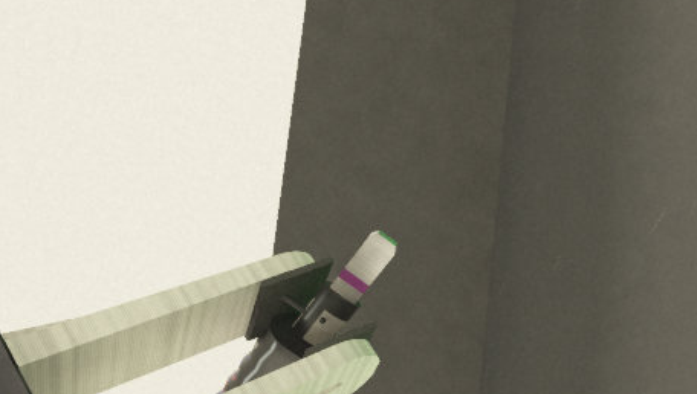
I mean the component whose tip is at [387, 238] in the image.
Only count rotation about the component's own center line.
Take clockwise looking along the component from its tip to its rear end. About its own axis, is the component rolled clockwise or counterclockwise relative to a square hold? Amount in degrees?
counterclockwise, 30°

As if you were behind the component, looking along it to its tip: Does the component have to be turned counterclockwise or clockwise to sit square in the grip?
counterclockwise

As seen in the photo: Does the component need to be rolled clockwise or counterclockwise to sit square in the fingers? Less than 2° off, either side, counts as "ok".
clockwise
